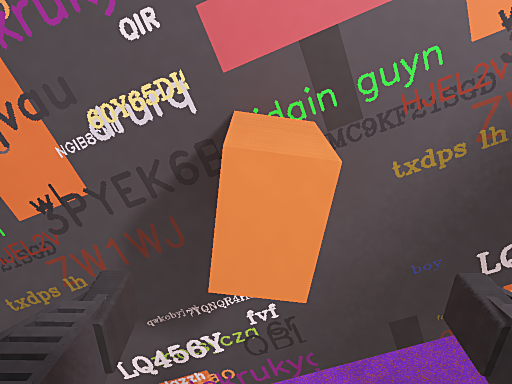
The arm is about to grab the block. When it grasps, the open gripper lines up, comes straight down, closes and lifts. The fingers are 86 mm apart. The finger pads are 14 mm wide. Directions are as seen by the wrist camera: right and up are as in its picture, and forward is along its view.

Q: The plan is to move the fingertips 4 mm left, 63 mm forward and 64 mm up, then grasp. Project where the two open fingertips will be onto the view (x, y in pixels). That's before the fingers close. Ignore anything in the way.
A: [176, 114] and [362, 115]

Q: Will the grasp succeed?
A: Yes.

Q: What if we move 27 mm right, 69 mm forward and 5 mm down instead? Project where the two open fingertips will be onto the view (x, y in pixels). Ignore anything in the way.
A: [242, 261] and [422, 262]
